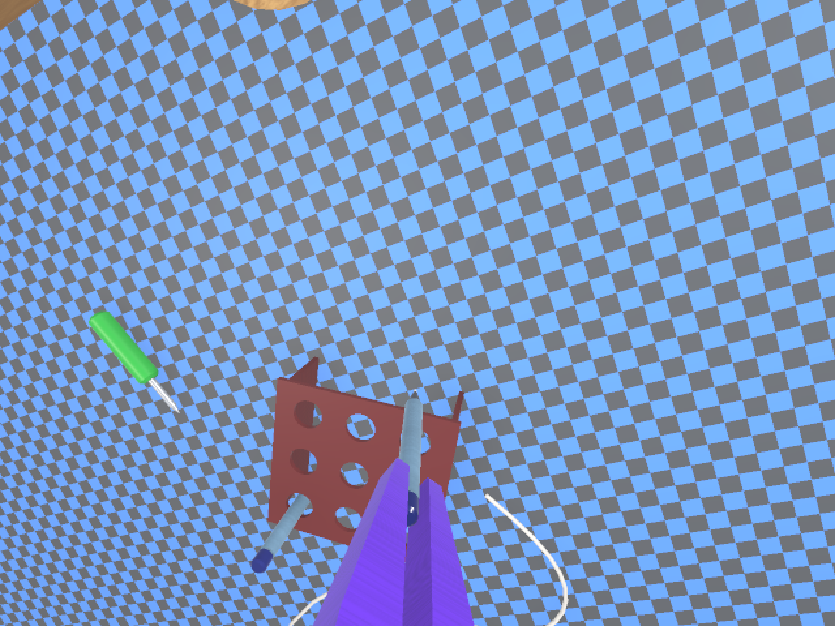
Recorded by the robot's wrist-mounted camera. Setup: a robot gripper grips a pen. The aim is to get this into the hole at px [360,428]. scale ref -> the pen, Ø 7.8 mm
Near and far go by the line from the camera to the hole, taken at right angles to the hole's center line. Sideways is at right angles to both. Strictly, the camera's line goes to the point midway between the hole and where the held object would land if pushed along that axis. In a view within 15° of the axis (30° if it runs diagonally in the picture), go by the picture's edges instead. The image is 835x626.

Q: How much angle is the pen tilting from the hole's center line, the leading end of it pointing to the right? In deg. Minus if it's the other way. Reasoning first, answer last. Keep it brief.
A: Leading end at [415, 389]
50 mm back along its center line: [410, 449]
If it were straight, that would be at [387, 447]
The difference has a component of 21.3 px to the right
At about 2.74 px/mm, that's 21.3 / 2.74 = 7.8 mm
Its rear end leans asin(7.8 / 50) = 9° that way, so its leading end points to the left
Answer: -9

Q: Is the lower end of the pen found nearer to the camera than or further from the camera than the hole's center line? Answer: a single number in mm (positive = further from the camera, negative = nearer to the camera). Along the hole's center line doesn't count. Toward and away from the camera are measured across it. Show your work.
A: Leading end at [415, 389], hole at [360, 428]
Gap along the axis ≈ 1.7 mm
Pushed straight in, it lands at [416, 388]
Its miss has a component of 62.8 px nearer to the camera
Scale that way ≈ 1.78 px/mm
Offset = 62.8 / 1.78 = 35.3 mm
Answer: -35.3

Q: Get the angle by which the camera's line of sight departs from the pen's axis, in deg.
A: 26

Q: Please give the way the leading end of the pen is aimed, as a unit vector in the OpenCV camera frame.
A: [0.04, -0.28, 0.96]

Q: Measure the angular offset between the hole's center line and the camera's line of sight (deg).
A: 35

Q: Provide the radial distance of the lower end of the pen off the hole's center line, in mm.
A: 37.9
